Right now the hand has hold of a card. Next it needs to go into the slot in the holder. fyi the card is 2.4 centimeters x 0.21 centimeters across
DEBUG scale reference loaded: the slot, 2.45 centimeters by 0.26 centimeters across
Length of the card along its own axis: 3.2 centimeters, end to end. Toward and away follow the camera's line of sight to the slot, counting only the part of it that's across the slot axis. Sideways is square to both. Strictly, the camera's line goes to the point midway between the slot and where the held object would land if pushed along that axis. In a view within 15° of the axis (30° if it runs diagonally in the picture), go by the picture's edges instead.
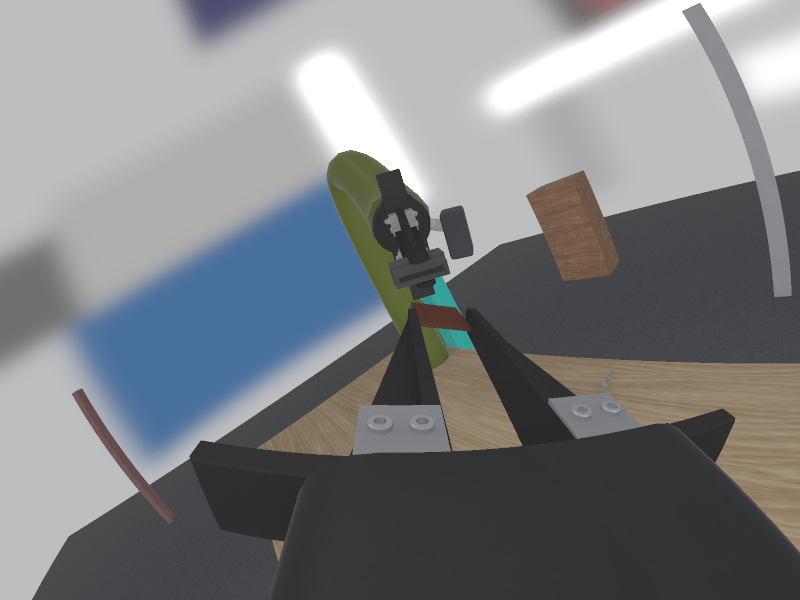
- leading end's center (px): [433, 306]
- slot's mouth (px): [421, 274]
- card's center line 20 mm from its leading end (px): [440, 318]
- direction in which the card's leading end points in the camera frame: [-0.06, -0.25, 0.97]

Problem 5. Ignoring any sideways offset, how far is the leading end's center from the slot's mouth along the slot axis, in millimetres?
Hard to tell from nearly end-on: about 0 to 11 mm. A side view would help.
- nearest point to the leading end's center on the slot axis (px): [423, 278]
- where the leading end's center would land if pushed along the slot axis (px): [431, 302]

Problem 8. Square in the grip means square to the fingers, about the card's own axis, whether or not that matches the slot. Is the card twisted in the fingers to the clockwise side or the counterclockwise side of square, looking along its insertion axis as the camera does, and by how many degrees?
the clockwise side, 8 degrees

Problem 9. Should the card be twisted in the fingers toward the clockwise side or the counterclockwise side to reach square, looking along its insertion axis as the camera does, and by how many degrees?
the counterclockwise side, 8 degrees

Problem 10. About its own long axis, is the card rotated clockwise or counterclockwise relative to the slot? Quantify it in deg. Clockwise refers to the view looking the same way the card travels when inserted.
clockwise, 25°

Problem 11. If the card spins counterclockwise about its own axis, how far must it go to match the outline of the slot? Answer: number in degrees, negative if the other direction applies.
25

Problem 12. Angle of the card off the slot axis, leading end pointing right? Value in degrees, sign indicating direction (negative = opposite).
-2

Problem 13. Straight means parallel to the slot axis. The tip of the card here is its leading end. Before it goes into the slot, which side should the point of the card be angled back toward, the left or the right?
It should be angled back toward the right.

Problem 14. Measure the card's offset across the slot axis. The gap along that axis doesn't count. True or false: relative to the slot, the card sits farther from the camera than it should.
True

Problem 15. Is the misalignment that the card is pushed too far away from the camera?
Yes
